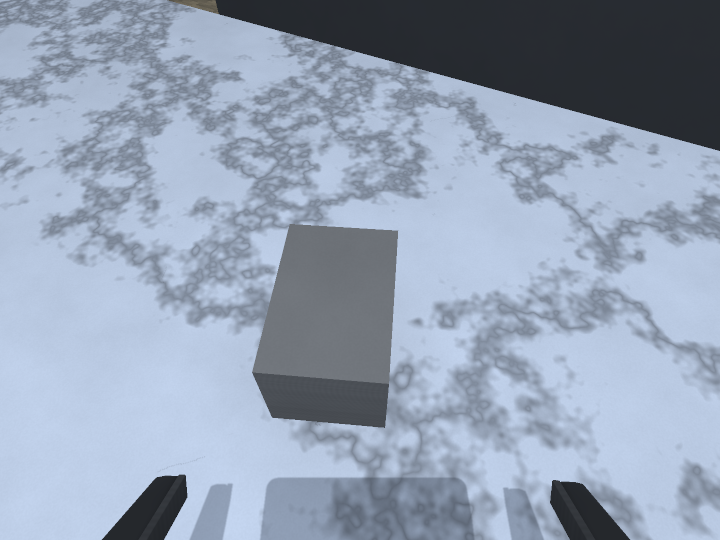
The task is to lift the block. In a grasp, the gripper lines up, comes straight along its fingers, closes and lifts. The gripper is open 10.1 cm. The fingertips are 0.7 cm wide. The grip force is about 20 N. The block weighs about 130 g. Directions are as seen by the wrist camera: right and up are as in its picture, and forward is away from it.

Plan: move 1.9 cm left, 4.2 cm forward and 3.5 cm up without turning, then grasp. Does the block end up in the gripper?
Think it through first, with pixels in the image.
Open fingertips: (177, 338) and (452, 341)
Their height above the table: 4.2 cm
Way in: clear.
The fingers overlap it by 0.7 cm from their tips.
Width at the pads: 4.8 cm
Once gripped, the pads press on it about 10° from head-on.
Weight: about 130 g
Center of mass: (336, 322)
The pads can hold that.
Answer: Yes.
